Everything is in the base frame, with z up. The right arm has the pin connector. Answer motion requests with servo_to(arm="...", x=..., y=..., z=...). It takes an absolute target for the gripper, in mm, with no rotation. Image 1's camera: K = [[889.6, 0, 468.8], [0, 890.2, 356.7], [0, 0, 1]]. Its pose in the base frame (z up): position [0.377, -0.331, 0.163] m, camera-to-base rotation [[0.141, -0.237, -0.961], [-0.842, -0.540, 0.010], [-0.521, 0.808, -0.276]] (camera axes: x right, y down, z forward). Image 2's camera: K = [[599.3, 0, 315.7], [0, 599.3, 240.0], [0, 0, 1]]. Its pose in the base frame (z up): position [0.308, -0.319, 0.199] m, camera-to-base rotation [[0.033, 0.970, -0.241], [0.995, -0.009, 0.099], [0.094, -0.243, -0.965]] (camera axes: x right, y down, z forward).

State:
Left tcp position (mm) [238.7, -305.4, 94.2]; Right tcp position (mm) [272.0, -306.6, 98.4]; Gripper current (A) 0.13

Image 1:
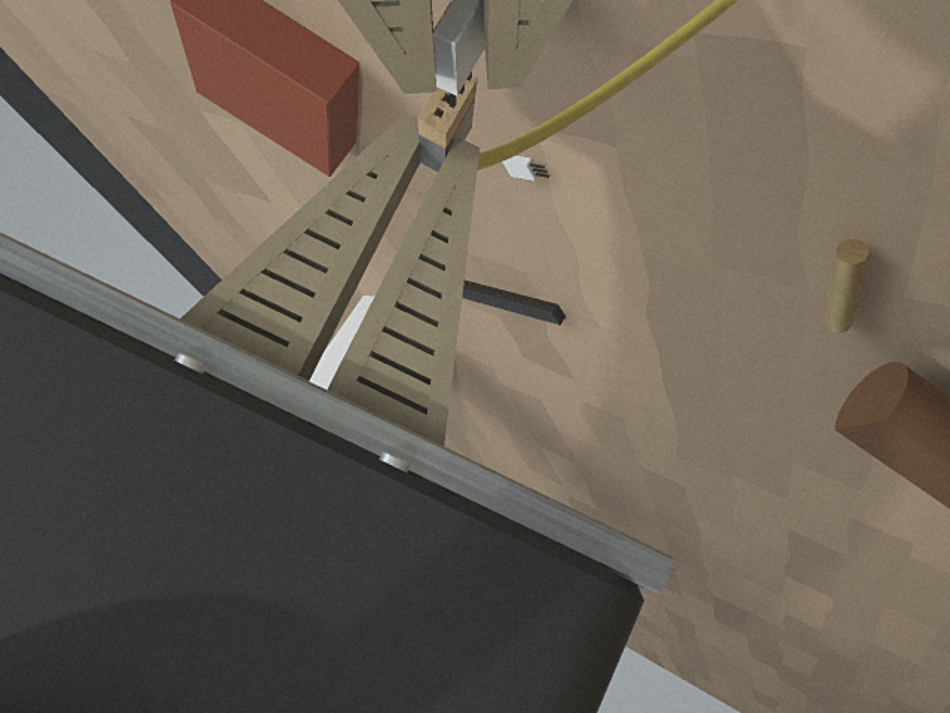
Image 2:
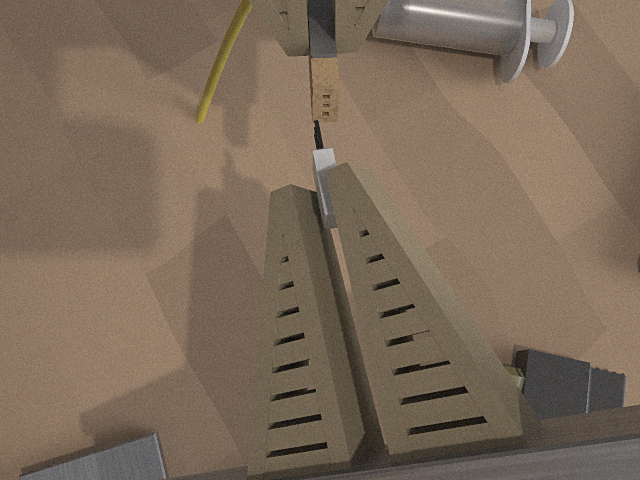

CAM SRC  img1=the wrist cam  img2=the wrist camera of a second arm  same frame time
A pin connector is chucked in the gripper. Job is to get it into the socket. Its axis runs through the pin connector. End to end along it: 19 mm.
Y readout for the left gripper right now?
-305.4 mm
